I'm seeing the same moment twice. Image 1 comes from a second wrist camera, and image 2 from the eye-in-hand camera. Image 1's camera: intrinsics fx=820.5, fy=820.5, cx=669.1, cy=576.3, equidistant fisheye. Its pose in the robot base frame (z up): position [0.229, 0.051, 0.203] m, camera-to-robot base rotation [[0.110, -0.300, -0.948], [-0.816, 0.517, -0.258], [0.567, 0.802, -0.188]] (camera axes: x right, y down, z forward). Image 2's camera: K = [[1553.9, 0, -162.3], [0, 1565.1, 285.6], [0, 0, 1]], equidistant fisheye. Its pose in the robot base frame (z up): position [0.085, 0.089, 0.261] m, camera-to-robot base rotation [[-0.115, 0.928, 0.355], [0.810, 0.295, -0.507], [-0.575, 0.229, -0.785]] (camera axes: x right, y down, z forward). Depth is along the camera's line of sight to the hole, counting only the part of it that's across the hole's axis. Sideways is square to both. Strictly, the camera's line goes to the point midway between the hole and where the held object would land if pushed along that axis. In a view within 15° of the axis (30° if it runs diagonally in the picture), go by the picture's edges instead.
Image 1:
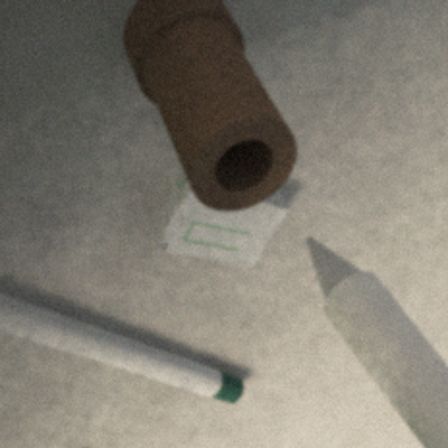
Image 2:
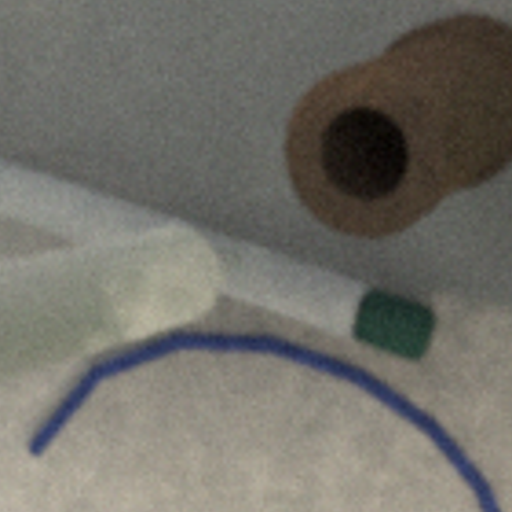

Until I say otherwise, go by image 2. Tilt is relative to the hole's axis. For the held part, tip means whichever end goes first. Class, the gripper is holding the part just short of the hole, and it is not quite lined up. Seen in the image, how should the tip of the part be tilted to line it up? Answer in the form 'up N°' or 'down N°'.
up 7.0°

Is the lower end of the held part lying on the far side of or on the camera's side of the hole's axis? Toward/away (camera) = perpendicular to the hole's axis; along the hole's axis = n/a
far side

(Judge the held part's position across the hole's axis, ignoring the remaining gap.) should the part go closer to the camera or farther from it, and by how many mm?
closer to the camera, 6.9 mm
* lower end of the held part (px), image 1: [308, 239]
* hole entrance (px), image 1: [244, 165]
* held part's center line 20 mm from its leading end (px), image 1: [371, 322]
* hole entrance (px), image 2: [363, 153]
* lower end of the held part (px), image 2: [238, 258]
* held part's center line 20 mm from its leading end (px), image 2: [148, 282]
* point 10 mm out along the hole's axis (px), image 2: [340, 167]
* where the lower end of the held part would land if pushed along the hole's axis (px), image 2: [330, 201]
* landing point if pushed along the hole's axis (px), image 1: [248, 132]
